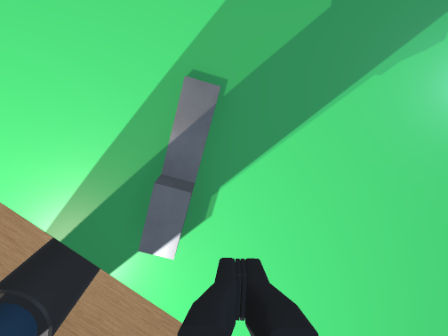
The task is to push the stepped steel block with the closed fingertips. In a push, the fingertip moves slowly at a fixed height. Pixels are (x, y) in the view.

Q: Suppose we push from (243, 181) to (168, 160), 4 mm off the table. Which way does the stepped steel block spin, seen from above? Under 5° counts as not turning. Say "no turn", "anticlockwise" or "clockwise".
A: anticlockwise
